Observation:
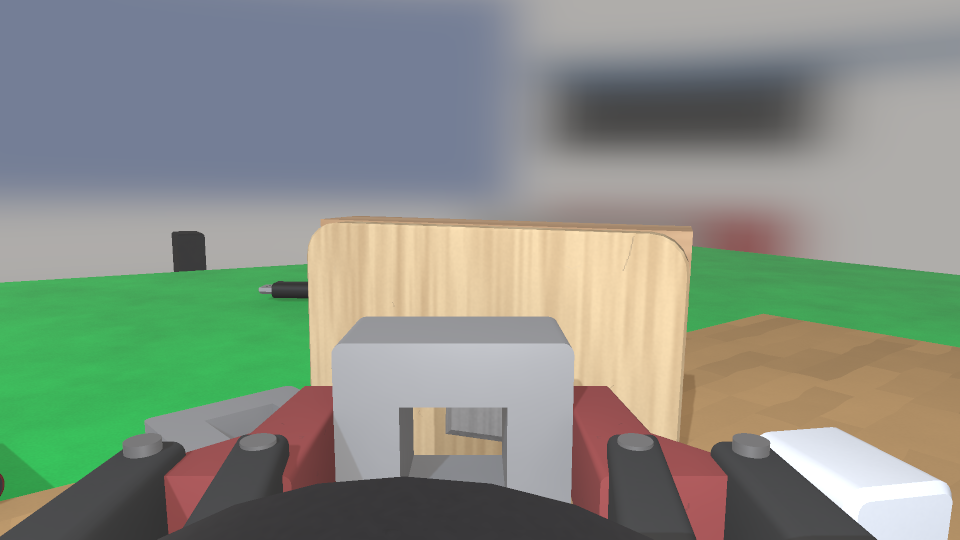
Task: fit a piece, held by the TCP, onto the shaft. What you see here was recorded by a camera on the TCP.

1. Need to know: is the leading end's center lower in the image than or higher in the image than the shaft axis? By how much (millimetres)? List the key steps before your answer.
Leading end at (457, 412), shaft at (478, 406)
Gap along the axis ≈ 7.1 mm
Pushed straight on, it lands at (469, 401)
Its miss has a component of 4.1 px toward the top of the picture
Scale that way ≈ 4.62 px/mm
Offset = 4.1 / 4.62 = 0.9 mm
Answer: Higher, 0.9 mm

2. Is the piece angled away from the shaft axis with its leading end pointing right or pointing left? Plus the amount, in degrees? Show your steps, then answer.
Leading end at (457, 412)
20 mm back along its center line: (453, 456)
If it were straight, that would be at (417, 454)
The difference has a component of 34.1 px right
At about 5.67 px/mm, that's 34.1 / 5.67 = 6.0 mm
Its tail end leans asin(6.0 / 20) = 17° that way, so its leading end points left
Answer: Left, 17 degrees

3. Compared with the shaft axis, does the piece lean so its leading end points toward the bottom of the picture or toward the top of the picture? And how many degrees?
0 degrees

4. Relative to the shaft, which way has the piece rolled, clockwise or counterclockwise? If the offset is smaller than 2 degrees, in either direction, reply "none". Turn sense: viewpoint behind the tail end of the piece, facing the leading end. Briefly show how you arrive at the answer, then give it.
Across its leading end, its midline runs from (359, 412) to (556, 412)
Matched to the shaft, that would run from (359, 411) to (556, 414)
So it's rolled about 1° counterclockwise
Answer: none

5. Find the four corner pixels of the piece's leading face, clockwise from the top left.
(356, 316), (558, 316), (554, 505), (361, 505)

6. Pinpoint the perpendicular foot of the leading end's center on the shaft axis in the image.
(467, 418)
